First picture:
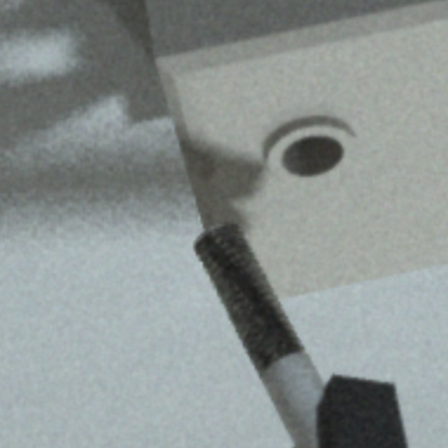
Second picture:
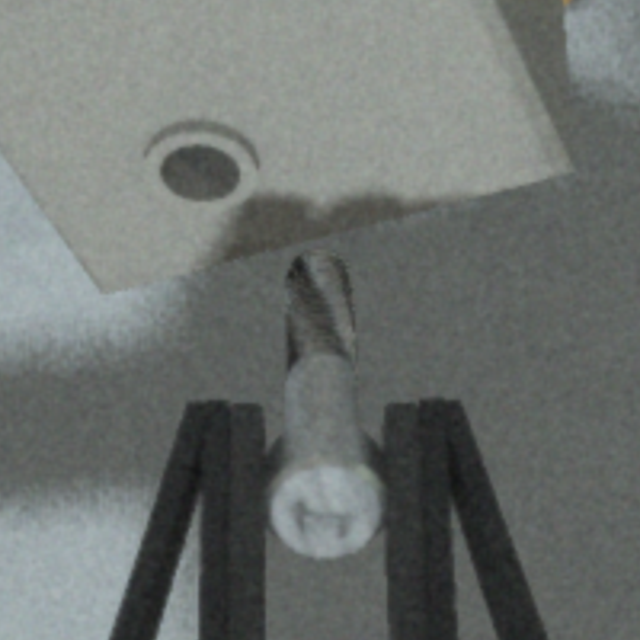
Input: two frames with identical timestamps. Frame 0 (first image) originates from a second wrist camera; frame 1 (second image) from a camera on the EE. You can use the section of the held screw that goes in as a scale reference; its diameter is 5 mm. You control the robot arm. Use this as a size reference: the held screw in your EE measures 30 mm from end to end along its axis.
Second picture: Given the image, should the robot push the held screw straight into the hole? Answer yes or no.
No. Swing the held screw's tail end 18° to the far side, pivoting on its tip. Shift the held screw 9.4 mm left and 6.8 mm to the near side. Then guide it straight in.
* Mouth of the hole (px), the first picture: x=312, y=156
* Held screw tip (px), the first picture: x=215, y=236
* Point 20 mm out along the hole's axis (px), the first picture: x=353, y=335
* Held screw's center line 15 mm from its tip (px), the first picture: x=285, y=369
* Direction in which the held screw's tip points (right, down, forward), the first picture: [-0.44, -0.79, 0.43]
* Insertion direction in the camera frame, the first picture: [-0.17, -0.78, 0.60]
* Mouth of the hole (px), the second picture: x=200, y=173
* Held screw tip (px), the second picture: x=319, y=275
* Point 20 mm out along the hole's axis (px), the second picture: x=176, y=385
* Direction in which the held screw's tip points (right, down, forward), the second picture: [-0.01, -0.43, 0.90]
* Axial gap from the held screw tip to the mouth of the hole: 2.9 mm
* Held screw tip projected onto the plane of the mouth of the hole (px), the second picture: x=321, y=247
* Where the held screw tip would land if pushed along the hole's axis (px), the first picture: x=211, y=212
